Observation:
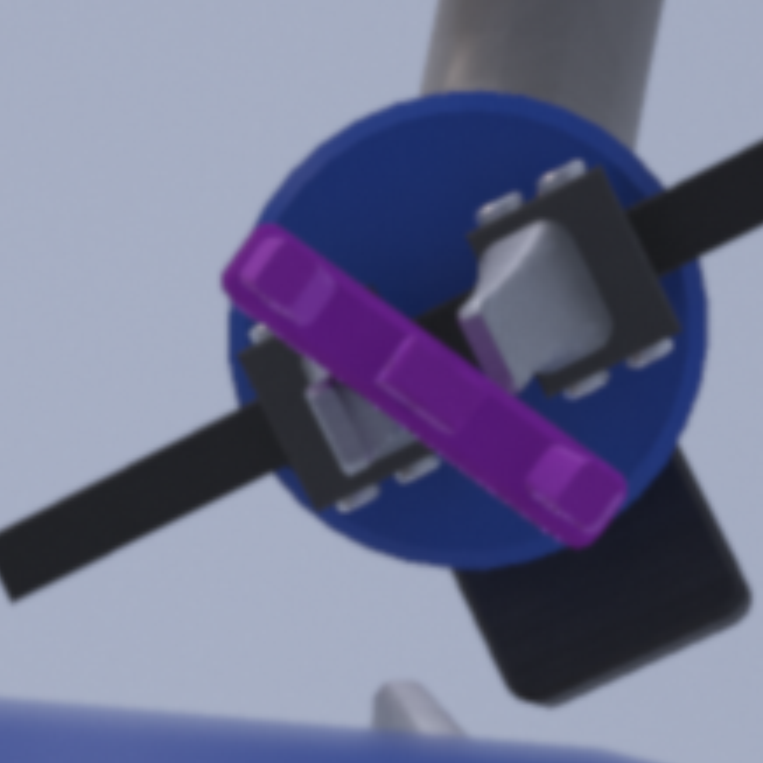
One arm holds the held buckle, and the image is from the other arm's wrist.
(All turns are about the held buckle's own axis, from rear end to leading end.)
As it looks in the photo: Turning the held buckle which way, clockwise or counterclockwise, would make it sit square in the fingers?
Clockwise
